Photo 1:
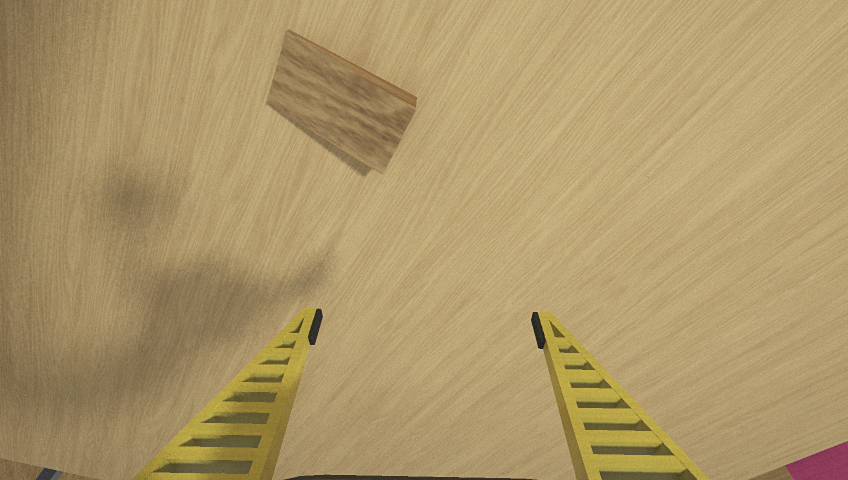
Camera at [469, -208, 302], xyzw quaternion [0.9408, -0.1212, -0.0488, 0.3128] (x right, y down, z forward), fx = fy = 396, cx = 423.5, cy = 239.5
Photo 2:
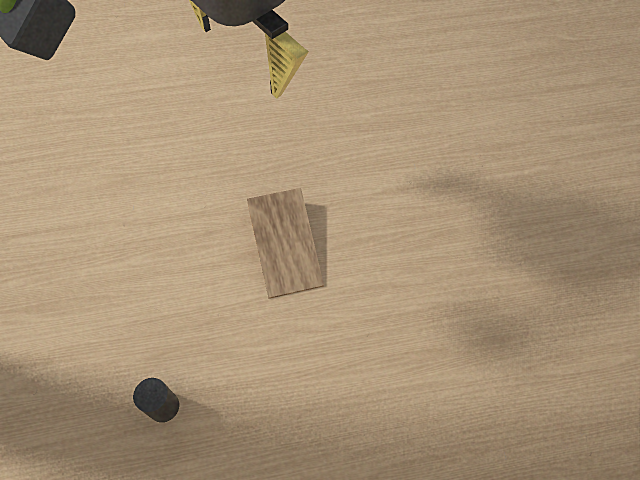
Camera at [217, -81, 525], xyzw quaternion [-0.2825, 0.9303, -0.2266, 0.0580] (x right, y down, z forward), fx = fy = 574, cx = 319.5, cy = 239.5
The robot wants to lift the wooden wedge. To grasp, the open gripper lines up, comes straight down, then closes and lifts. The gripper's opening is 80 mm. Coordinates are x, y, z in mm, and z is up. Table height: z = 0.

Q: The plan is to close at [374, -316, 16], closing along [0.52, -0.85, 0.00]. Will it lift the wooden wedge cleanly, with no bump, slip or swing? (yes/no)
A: no
